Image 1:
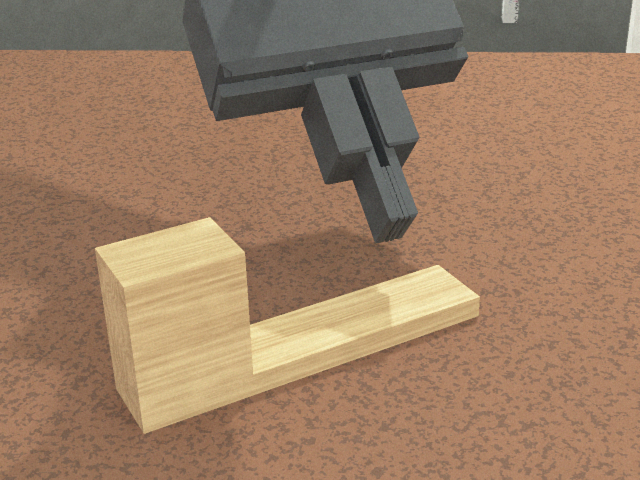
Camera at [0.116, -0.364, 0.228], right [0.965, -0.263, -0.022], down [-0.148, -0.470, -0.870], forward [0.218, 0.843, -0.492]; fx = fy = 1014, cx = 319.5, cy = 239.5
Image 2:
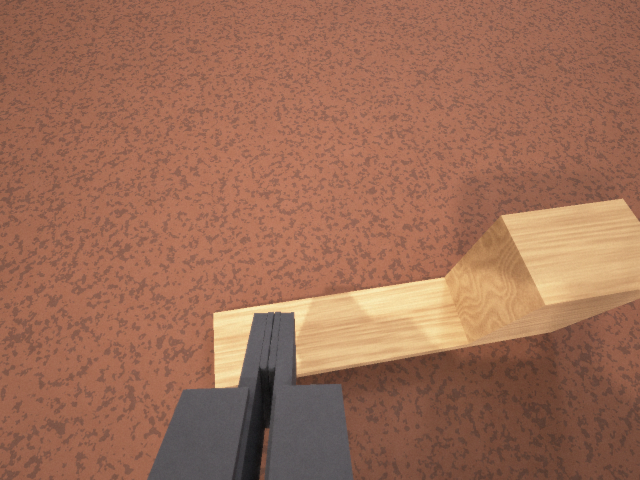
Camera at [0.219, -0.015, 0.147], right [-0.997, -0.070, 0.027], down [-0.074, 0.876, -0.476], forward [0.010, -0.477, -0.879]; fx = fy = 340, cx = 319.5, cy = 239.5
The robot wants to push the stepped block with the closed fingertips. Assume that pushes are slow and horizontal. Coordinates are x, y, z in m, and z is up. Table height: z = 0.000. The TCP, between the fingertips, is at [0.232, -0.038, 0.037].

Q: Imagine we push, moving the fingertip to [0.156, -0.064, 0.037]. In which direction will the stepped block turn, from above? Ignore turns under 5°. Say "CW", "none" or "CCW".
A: none
